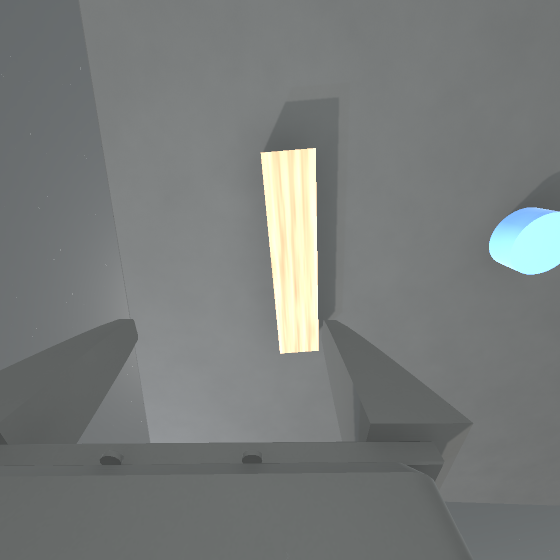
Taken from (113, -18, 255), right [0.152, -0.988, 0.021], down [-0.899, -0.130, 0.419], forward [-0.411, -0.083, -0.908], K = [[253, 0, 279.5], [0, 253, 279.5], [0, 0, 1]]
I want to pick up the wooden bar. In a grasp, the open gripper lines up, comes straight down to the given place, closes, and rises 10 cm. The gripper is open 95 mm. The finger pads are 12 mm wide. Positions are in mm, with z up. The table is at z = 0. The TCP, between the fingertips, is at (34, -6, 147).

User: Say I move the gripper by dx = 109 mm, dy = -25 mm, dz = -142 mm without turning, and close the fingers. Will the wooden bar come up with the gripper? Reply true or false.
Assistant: false
